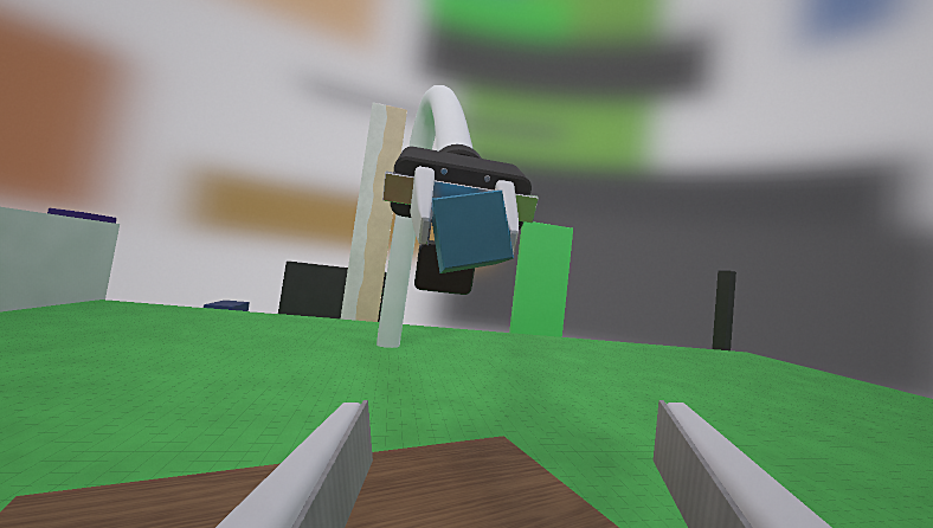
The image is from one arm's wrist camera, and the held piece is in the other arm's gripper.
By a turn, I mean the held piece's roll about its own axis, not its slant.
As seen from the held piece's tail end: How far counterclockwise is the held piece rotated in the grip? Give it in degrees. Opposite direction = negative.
-16.2
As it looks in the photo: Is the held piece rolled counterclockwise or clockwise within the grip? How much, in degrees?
16.2° counterclockwise
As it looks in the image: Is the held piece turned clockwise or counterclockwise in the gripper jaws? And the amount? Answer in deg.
16.2° counterclockwise
